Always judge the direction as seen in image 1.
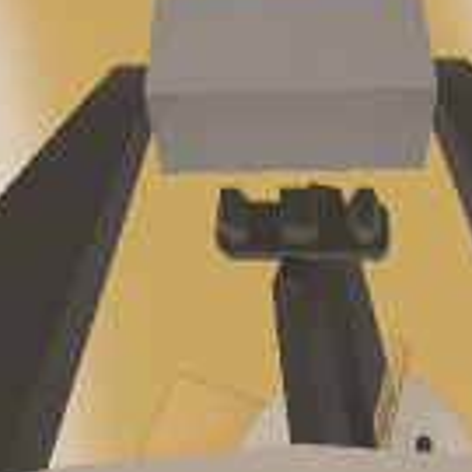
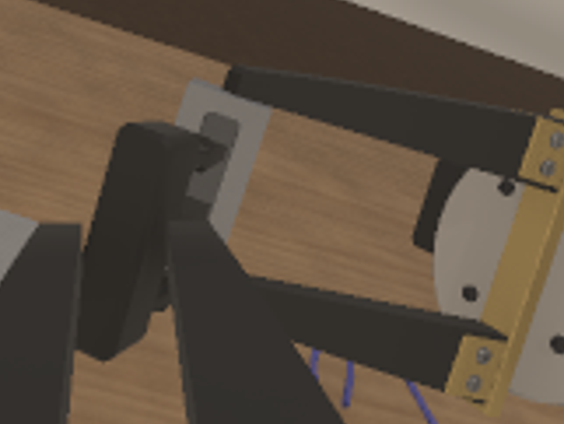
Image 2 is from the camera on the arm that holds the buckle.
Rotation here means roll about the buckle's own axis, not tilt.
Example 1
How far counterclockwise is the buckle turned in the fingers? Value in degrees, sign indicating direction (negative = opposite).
+19
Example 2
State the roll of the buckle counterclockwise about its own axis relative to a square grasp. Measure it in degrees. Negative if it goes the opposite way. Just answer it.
+19
